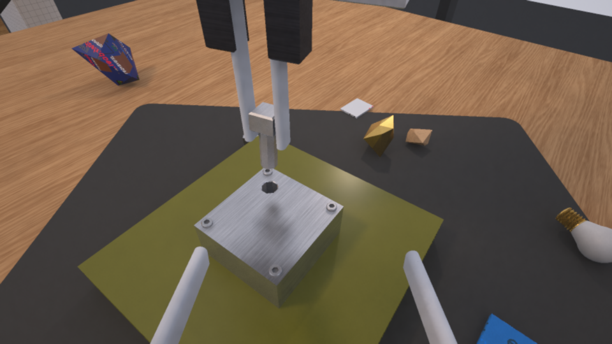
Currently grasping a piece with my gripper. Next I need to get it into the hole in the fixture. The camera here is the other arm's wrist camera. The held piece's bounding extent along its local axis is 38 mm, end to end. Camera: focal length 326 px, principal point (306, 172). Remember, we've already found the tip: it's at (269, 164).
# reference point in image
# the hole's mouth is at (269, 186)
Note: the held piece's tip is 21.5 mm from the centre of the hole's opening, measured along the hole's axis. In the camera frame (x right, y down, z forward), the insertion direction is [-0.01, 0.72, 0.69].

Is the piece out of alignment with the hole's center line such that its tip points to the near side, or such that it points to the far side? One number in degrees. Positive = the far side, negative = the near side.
-4
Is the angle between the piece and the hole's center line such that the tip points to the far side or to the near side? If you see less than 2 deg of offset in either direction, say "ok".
near side
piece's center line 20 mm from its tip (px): (268, 136)
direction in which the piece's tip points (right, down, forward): [-0.05, 0.77, 0.64]
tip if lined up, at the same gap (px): (267, 163)
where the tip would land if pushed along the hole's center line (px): (271, 188)
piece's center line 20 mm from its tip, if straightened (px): (266, 138)
